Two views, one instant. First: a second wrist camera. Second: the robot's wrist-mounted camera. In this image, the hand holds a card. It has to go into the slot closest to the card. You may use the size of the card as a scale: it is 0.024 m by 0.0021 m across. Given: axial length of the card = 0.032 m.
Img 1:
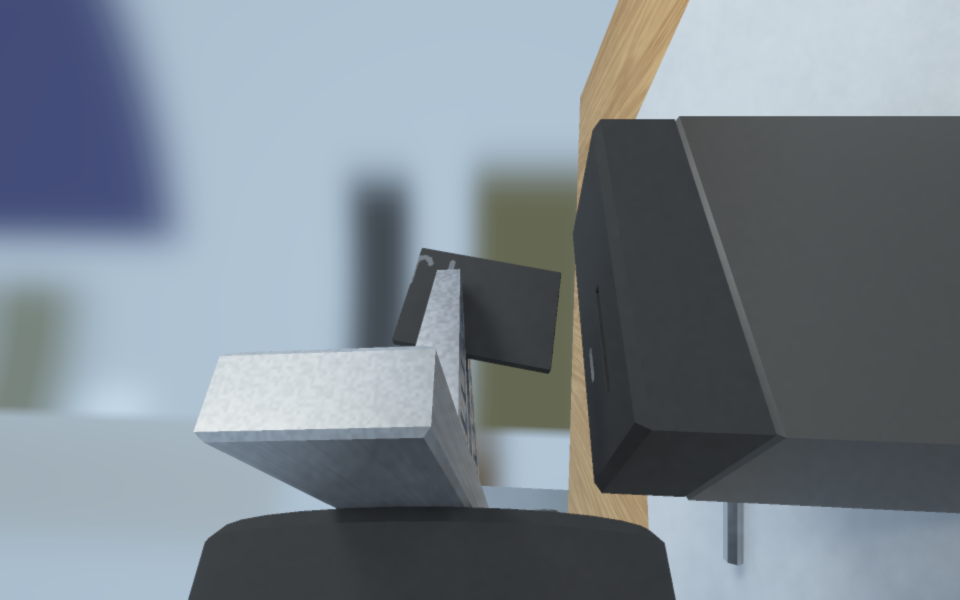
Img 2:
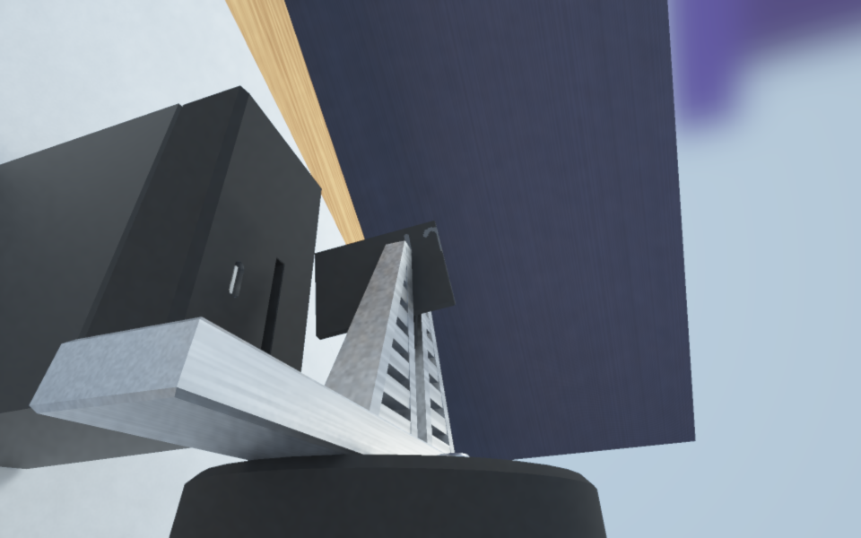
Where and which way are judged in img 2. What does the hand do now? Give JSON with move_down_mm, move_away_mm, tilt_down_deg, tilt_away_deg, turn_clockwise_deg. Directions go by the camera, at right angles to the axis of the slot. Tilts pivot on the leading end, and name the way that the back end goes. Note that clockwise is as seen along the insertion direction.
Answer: {"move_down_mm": 0.5, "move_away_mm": -3.2, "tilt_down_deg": 3, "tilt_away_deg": -9, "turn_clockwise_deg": -2}
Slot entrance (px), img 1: (601, 336)
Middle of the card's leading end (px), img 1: (555, 320)
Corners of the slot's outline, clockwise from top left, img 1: (597, 284), (610, 388), (606, 395), (595, 292)
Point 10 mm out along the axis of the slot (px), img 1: (554, 335)
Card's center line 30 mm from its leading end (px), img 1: (417, 294)
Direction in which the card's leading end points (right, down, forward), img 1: [0.98, 0.18, -0.05]
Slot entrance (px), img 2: (273, 305)
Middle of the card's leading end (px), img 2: (316, 294)
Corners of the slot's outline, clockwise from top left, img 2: (276, 257), (284, 264), (269, 357), (260, 352)
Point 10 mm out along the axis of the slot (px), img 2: (311, 297)
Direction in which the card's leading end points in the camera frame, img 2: [-0.96, 0.26, 0.06]
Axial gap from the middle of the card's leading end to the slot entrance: 9.8 mm
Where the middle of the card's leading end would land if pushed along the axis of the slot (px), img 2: (280, 301)
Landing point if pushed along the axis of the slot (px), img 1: (603, 321)
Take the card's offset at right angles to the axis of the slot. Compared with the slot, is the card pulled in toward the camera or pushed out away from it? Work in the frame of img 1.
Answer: Pulled in
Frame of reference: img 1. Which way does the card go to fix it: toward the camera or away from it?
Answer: Away from the camera, 0.9 mm.
